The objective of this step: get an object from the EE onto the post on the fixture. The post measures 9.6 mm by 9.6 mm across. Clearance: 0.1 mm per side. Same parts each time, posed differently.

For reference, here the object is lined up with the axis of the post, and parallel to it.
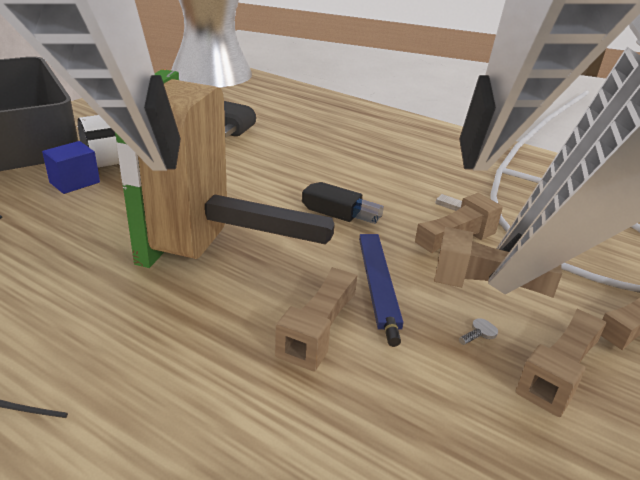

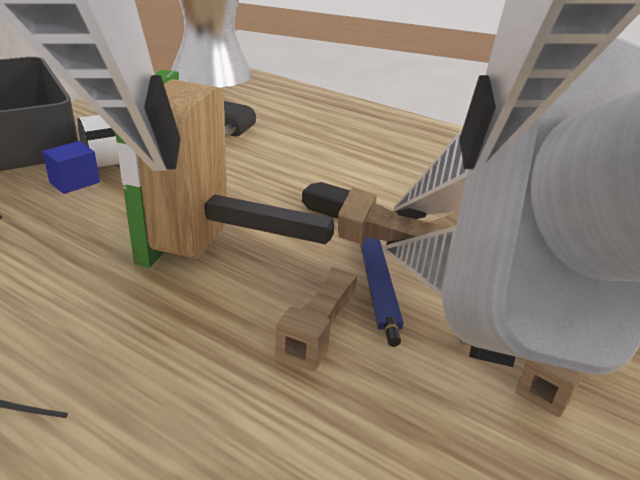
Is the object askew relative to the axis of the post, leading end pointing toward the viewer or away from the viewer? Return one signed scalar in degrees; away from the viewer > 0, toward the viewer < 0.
4
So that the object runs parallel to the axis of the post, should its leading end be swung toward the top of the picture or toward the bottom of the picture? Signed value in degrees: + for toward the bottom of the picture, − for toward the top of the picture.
6
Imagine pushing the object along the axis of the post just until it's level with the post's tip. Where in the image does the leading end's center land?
x=342, y=211

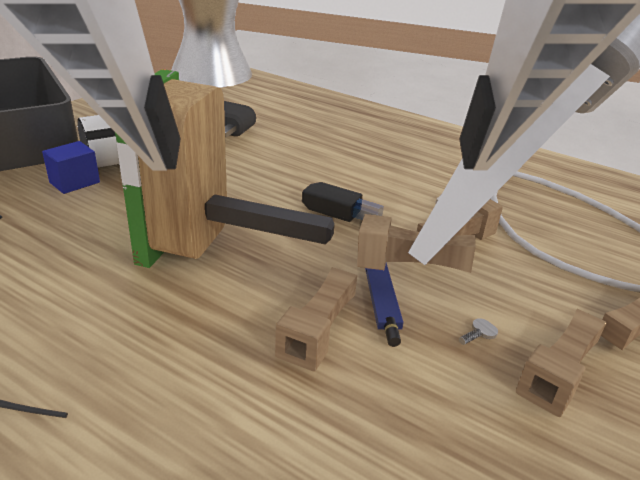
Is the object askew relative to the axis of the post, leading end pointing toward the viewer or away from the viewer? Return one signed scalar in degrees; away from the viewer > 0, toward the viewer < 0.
-1
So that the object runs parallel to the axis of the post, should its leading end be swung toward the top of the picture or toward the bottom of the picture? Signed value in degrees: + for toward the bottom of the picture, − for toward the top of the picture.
-5
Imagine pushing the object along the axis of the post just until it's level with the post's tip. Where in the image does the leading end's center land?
x=332, y=234

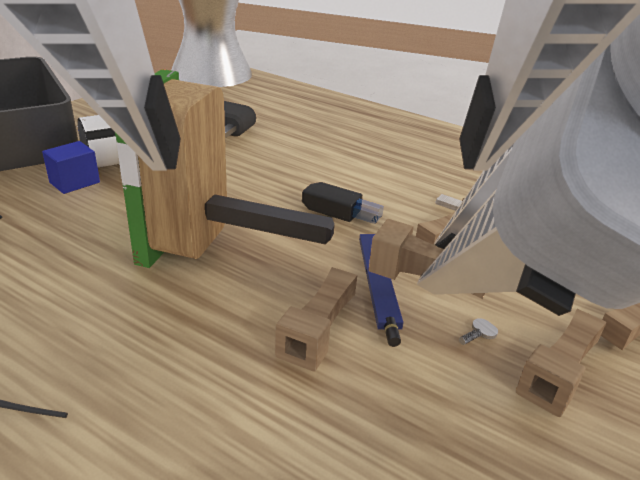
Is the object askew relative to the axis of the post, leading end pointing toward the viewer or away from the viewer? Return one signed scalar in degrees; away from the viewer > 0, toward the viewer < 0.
8
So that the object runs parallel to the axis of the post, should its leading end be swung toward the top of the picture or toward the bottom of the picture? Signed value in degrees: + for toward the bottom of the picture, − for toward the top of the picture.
6
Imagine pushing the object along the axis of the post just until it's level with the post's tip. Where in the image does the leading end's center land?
x=330, y=234

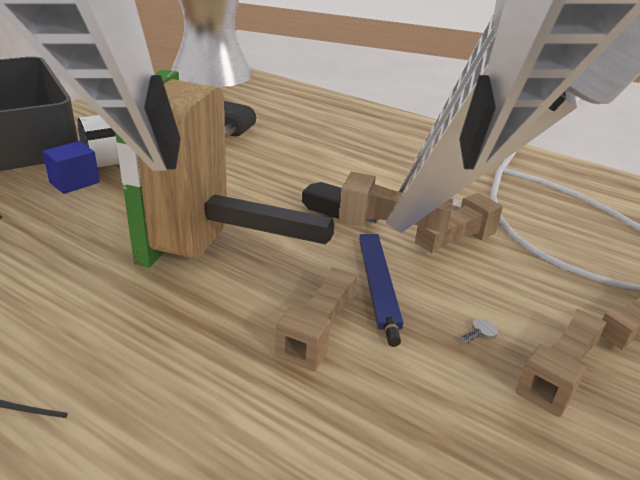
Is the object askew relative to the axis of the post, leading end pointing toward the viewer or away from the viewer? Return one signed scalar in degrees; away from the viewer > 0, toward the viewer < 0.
0
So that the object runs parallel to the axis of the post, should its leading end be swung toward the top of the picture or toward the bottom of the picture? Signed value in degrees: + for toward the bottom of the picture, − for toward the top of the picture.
0
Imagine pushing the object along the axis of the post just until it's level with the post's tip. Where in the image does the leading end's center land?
x=344, y=196
